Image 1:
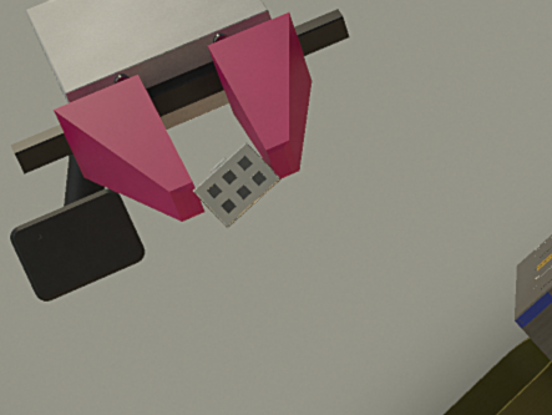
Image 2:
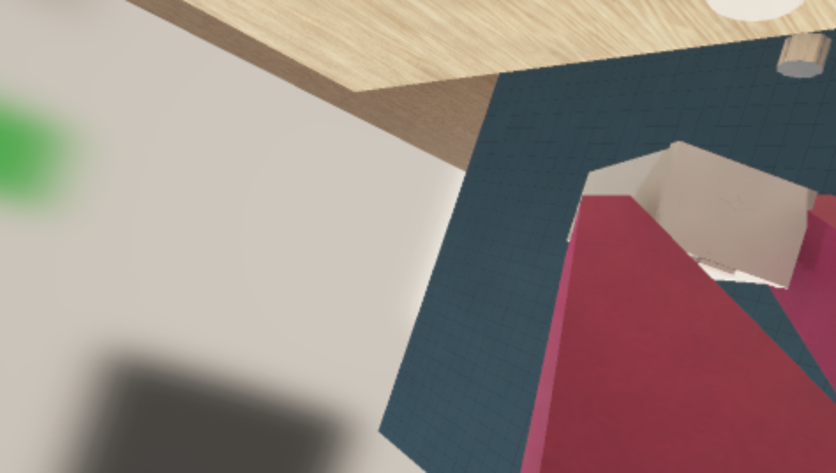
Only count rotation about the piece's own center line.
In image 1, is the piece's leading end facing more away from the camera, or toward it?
Toward
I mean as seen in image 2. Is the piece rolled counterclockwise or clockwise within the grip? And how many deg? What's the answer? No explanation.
19° clockwise
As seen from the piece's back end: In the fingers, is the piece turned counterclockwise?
No
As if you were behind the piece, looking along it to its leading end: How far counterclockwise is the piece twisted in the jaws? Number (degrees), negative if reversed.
-19
